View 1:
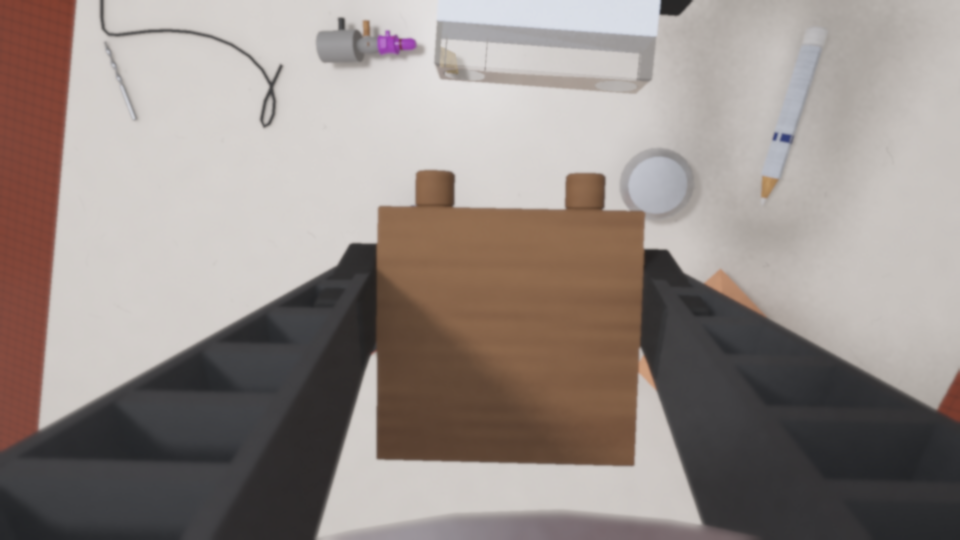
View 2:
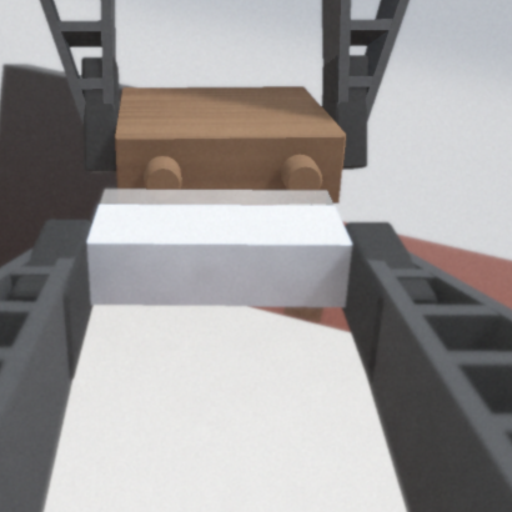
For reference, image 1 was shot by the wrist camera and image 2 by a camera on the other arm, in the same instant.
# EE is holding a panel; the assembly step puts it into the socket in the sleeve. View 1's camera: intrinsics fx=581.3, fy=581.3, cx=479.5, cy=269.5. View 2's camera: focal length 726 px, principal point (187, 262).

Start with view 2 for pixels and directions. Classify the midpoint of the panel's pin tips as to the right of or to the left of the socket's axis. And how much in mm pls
Right, 4.3 mm
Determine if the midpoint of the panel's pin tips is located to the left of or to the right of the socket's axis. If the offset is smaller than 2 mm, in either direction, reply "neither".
Right
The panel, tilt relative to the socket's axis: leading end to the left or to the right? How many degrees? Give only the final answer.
Right, 3°
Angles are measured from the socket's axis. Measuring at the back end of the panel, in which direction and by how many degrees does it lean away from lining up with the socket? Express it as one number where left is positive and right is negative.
+3°
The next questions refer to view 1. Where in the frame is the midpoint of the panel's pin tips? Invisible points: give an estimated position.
(510, 172)
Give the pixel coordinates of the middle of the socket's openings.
(540, 80)
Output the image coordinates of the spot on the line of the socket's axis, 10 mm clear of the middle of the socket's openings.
(535, 132)
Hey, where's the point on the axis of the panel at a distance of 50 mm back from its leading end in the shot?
(504, 419)
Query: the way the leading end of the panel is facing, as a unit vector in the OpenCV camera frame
[0.02, -1.00, -0.08]
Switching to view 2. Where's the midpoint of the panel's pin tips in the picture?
(234, 183)
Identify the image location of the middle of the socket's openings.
(215, 216)
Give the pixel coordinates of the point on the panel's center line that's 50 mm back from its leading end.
(215, 120)
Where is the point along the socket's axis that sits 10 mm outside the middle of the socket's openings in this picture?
(214, 197)
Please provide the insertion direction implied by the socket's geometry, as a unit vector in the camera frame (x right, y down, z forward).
[-0.01, 0.44, -0.90]
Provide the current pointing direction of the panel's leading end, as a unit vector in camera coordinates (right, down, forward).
[0.05, 0.44, -0.90]
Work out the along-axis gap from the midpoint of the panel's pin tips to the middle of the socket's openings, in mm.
18.1 mm
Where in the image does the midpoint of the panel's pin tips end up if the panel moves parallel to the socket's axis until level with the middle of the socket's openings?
(238, 216)
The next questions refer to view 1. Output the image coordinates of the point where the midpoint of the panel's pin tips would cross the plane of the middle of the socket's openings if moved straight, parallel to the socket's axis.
(517, 78)
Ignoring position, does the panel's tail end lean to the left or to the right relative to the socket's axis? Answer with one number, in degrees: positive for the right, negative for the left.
+3
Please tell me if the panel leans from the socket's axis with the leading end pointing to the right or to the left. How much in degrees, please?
Left, 3°
